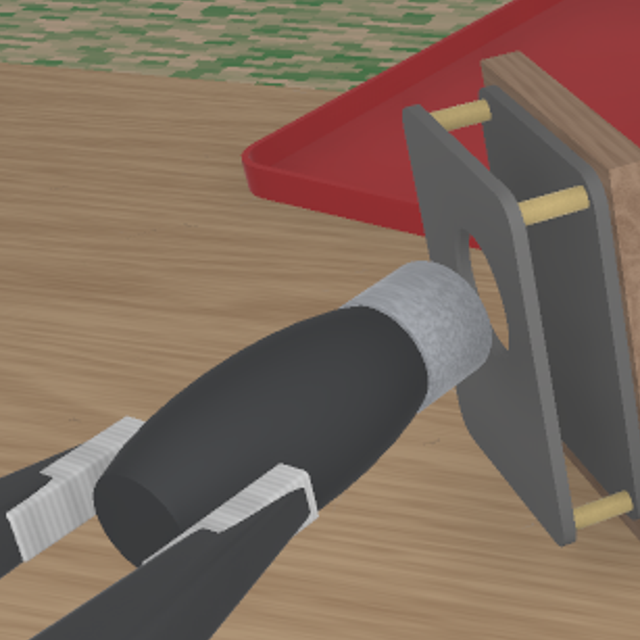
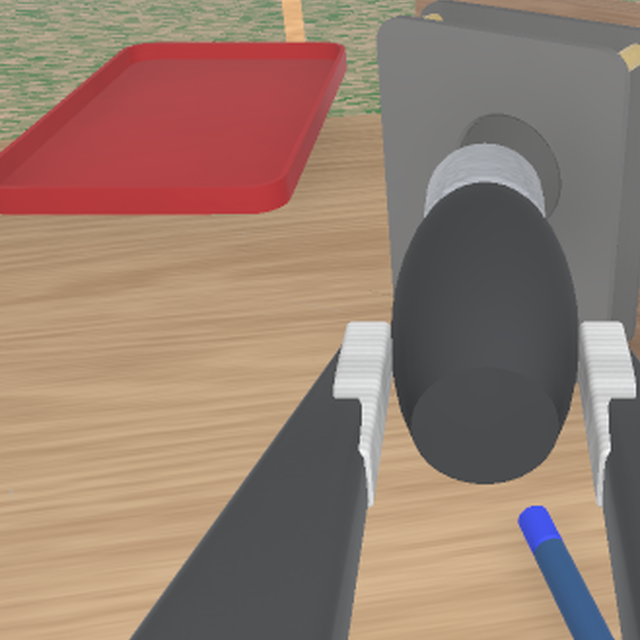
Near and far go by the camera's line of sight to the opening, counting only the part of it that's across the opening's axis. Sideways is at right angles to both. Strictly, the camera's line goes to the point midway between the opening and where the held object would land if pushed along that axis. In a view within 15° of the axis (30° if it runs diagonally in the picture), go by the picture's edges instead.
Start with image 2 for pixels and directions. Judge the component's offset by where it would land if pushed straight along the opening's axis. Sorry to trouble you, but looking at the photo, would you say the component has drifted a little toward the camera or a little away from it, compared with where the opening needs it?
away

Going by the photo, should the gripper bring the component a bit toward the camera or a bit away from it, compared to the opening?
A bit toward the camera, 2.0 mm.

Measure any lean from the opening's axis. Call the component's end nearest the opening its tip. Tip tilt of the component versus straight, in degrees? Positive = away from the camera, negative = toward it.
+25°

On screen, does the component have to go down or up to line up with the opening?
Up

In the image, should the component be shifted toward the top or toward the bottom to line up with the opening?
Toward the top

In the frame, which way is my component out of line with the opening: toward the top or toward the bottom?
bottom

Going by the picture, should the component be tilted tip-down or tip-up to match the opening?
tip-down

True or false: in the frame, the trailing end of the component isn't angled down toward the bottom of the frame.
False
